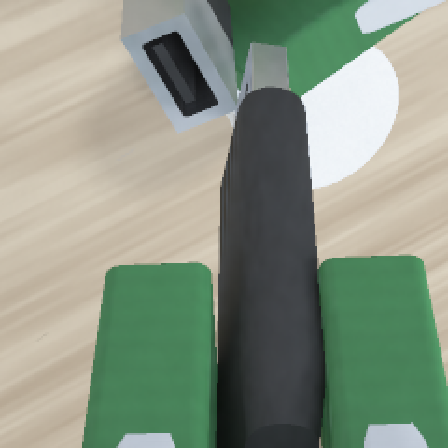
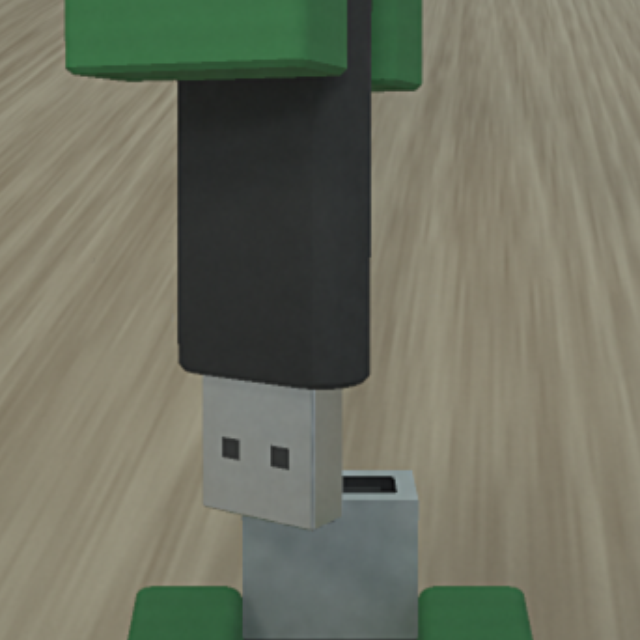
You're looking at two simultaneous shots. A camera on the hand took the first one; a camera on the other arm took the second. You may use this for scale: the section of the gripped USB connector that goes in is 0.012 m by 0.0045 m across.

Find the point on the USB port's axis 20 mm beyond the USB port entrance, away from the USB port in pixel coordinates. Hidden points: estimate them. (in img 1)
[182, 187]
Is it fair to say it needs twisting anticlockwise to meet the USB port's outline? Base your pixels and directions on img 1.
Yes
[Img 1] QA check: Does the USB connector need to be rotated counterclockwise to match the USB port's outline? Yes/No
Yes
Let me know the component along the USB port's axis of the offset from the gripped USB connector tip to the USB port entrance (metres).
0.0004 m
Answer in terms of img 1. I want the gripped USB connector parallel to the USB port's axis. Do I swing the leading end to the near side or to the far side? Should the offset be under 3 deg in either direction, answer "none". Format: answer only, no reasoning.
none
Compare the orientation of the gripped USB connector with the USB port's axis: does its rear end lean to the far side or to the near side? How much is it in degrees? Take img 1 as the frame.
far side, 1 deg
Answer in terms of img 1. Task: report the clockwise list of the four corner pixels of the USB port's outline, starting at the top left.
[140, 44], [177, 29], [219, 104], [184, 118]
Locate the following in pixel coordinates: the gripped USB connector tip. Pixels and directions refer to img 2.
[271, 512]
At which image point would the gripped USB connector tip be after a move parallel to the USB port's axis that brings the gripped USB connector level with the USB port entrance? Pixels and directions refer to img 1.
[259, 80]
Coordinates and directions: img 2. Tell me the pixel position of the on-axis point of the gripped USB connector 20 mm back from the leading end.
[271, 281]
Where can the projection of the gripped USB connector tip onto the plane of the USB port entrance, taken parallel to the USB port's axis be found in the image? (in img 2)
[271, 517]
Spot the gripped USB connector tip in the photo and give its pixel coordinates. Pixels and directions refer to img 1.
[260, 82]
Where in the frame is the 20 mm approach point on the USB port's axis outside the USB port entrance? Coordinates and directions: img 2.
[330, 273]
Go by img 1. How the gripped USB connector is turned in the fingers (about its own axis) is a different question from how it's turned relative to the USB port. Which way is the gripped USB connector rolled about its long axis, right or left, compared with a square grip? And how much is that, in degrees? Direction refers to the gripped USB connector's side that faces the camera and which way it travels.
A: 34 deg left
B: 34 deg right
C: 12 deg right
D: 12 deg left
C
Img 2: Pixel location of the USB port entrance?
[330, 484]
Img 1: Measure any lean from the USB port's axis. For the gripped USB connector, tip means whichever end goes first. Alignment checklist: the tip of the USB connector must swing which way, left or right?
left
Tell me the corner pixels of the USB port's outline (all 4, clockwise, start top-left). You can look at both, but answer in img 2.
[265, 476], [394, 476], [397, 493], [262, 493]
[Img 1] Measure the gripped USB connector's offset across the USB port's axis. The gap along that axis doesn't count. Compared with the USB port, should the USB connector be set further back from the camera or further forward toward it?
Further forward
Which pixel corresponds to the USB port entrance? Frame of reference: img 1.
[181, 75]
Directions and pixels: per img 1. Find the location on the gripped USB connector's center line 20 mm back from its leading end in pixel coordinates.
[263, 198]
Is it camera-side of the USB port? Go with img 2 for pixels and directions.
Yes.
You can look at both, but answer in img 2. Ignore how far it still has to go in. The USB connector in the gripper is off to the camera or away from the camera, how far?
To the camera, 8.2 mm.
